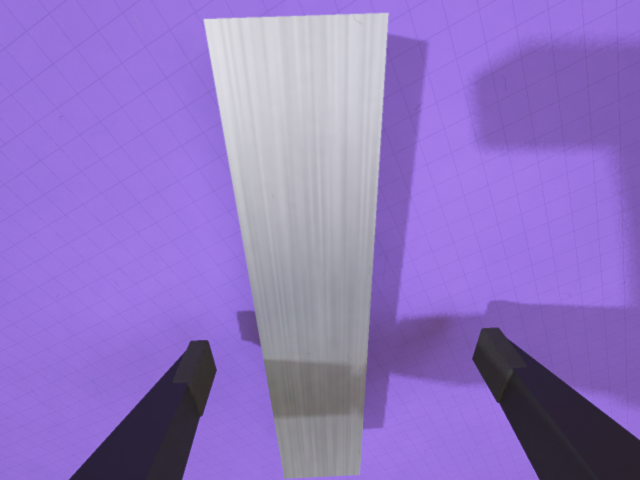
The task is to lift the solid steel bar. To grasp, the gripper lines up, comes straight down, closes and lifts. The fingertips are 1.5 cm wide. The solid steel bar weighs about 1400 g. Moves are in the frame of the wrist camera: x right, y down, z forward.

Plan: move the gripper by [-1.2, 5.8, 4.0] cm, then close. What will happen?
It swings in the fingers, since they grip too far from its center of mass.

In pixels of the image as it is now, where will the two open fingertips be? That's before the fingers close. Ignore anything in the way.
[216, 438] and [413, 429]

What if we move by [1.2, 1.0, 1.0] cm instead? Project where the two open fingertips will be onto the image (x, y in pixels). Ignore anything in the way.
[250, 368] and [491, 357]

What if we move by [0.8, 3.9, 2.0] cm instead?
[246, 425] and [471, 415]
